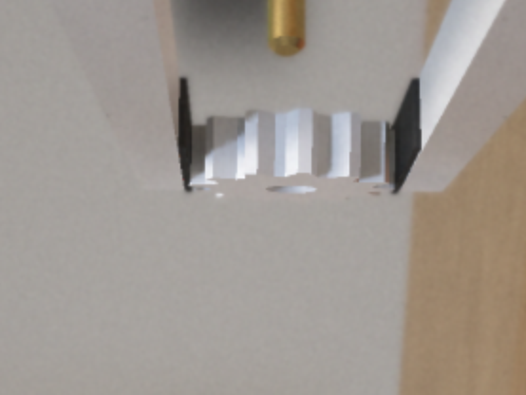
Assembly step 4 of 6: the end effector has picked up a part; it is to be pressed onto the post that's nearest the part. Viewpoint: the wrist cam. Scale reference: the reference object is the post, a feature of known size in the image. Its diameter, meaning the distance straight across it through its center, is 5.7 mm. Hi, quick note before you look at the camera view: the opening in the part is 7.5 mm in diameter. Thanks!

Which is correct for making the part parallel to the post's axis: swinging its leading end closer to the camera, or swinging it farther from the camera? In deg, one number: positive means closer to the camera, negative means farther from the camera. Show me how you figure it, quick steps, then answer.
If it were straight, the part would be seen about 68° from end-on
It's seen about 78° from end-on
Its rear end leans 78 - 68 = 10° farther from the camera, so its leading end points closer to the camera
Answer: -10

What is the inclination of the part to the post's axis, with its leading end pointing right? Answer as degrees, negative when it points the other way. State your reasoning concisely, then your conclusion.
Leading end at (291, 131)
10 mm back along its center line: (290, 199)
If it were straight, that would be at (291, 196)
The difference has a component of 1.4 px left
At about 6.82 px/mm, that's 1.4 / 6.82 = 0.2 mm
Its rear end leans asin(0.2 / 10) = 1° that way, so its leading end points right
Answer: 1
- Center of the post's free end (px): (286, 51)
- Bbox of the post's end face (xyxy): [274, 45, 299, 56]
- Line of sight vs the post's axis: 63 degrees
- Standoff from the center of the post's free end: 12.5 mm
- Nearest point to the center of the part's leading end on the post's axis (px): (286, 130)
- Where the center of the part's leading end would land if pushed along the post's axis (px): (291, 53)
